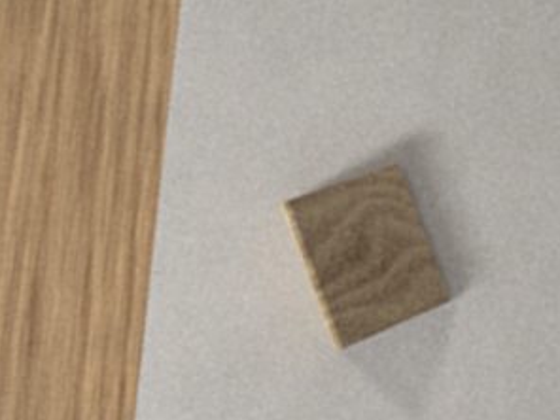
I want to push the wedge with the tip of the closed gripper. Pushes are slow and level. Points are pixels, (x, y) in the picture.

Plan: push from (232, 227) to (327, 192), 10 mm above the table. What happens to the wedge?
It slides, and turns clockwise by about 40° (seen from above).
